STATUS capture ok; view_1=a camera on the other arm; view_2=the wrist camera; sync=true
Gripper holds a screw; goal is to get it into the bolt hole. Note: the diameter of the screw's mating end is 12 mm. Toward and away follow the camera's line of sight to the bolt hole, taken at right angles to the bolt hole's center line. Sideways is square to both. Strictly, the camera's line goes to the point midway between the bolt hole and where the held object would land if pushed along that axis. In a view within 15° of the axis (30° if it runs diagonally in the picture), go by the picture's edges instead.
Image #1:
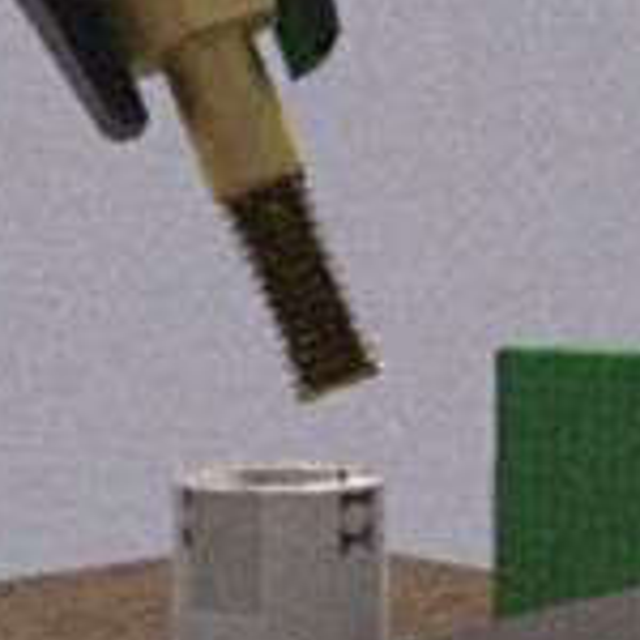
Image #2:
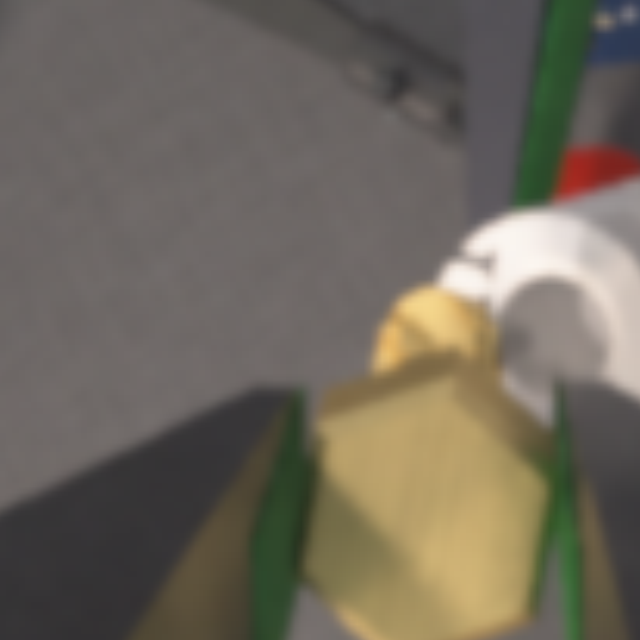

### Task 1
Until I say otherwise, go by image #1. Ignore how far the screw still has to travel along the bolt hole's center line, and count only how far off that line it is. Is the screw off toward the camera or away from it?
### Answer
away

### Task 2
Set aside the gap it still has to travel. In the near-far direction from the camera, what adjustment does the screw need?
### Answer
Move it nearer the camera.

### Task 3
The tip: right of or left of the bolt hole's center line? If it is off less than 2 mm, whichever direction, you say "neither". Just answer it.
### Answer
right

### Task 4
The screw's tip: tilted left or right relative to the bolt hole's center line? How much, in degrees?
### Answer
21° right

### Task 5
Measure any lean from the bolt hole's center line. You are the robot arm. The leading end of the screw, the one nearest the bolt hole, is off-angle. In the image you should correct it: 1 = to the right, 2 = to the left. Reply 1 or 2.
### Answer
2
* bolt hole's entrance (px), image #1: [279, 476]
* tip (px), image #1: [340, 386]
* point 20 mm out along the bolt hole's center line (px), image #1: [277, 304]
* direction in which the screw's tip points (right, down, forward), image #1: [0.37, 0.93, -0.02]
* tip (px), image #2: [440, 347]
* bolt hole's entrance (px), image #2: [545, 340]
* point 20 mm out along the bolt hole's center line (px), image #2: [475, 373]
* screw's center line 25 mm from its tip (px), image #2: [434, 417]
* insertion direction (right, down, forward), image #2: [0.36, 0.09, 0.93]
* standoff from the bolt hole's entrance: 10 mm
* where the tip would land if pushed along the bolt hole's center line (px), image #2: [477, 331]
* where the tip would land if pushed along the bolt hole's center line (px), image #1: [342, 474]

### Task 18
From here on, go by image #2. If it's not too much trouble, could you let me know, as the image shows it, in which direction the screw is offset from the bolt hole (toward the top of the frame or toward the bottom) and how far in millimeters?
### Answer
Toward the top of the frame, 4 mm

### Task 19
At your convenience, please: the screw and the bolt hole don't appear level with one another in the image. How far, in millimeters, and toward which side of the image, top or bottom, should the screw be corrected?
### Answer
Toward the bottom, 4 mm
